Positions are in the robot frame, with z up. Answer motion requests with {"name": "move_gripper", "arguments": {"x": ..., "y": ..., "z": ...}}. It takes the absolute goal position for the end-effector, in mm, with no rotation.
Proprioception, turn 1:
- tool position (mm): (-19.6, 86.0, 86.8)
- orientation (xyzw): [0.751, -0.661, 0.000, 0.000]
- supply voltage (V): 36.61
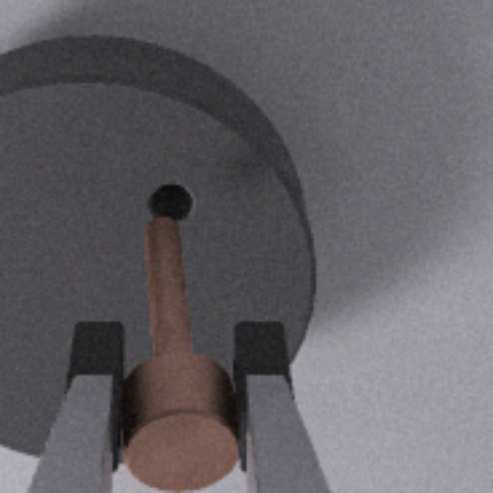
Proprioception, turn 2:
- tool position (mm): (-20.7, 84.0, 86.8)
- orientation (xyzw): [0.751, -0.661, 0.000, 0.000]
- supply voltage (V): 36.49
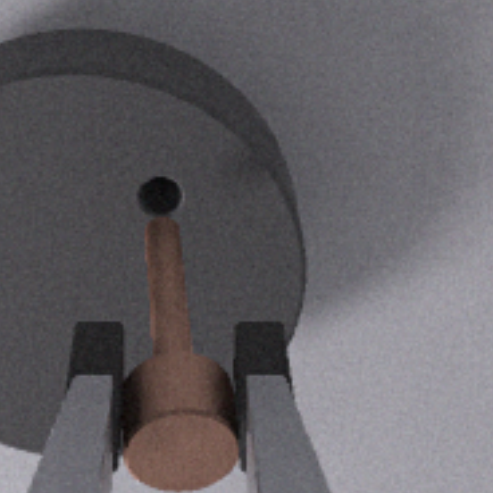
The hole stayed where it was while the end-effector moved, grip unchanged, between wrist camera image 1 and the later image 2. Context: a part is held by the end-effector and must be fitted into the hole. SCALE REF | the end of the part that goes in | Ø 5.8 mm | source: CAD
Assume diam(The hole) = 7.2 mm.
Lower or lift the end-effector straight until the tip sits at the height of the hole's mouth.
{"name": "move_gripper", "arguments": {"x": -20.7, "y": 84.0, "z": 79.7}}
